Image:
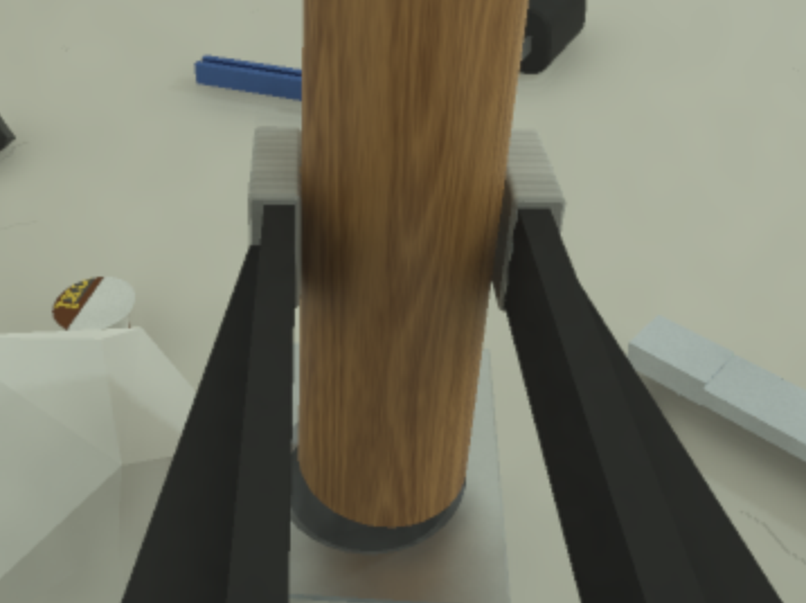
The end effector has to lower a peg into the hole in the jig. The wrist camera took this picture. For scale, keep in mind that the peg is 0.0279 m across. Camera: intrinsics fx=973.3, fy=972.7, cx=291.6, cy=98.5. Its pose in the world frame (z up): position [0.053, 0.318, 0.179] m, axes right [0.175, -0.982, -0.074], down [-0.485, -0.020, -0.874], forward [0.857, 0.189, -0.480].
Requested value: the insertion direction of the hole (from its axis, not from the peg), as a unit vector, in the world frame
[0.00, 0.00, -1.00]
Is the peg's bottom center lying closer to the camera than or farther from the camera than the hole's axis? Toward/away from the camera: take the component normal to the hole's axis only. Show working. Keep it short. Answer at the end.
Bottom at (381, 462), hole at (368, 468)
Gap along the axis ≈ 3.1 mm
Pushed straight in, it lands at (382, 475)
Its miss has a component of 7.5 px closer to the camera
Scale that way ≈ 4.83 px/mm
Offset = 7.5 / 4.83 = 1.6 mm
So: Closer
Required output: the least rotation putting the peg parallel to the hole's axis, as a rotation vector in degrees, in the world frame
[-4, 0, 0]
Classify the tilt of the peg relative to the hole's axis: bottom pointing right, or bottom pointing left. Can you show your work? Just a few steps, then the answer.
Bottom at (381, 462)
50 mm back along its center line: (398, 219)
If it were straight, that would be at (370, 219)
The difference has a component of 27.5 px right
At about 7.05 px/mm, that's 27.5 / 7.05 = 3.9 mm
Its back end leans asin(3.9 / 50) = 4° that way, so its bottom points left
So: Left
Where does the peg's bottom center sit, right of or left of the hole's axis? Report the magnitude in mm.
2.2 mm right
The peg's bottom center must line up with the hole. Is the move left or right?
Left
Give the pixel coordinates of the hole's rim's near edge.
(371, 542)
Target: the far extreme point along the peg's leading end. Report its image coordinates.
(378, 408)
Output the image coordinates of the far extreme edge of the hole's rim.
(365, 404)
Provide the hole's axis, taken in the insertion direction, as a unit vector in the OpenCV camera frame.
[0.07, 0.87, 0.48]
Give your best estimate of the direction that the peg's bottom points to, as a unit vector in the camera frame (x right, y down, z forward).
[0.00, 0.87, 0.49]
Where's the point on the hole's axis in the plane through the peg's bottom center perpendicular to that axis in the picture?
(367, 455)
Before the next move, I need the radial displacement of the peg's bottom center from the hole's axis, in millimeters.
2.7
